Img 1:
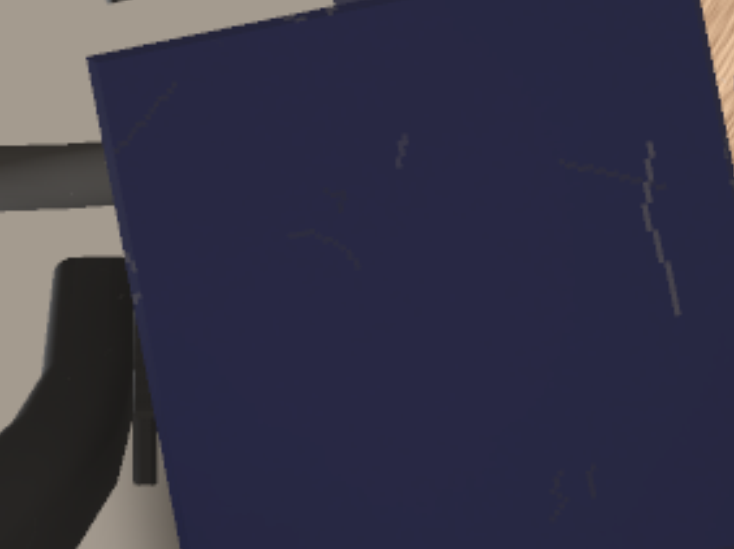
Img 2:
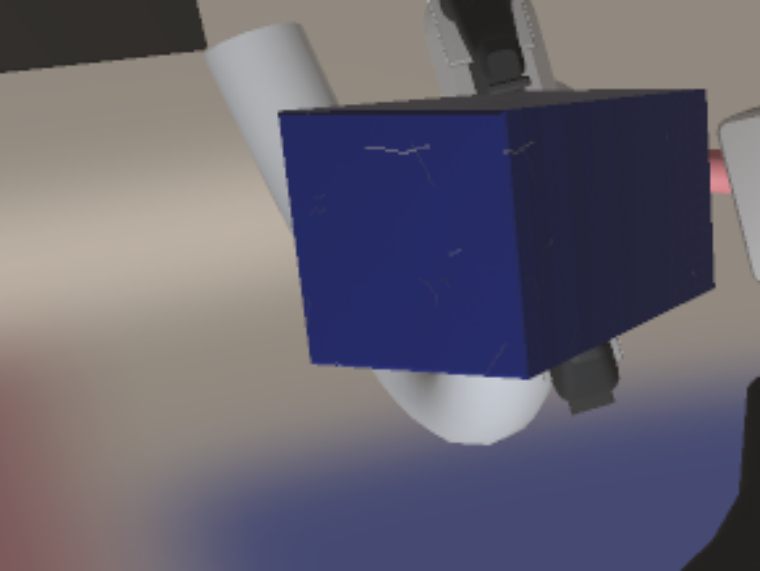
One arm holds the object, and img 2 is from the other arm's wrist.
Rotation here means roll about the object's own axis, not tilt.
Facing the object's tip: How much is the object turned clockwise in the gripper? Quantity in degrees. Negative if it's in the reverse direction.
11

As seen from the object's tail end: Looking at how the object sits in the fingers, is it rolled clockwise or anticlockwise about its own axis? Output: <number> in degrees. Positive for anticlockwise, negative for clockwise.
11

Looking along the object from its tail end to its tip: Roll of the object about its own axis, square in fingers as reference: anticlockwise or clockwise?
anticlockwise

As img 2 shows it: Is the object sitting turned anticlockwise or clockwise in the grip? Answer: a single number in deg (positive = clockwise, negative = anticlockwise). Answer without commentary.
11
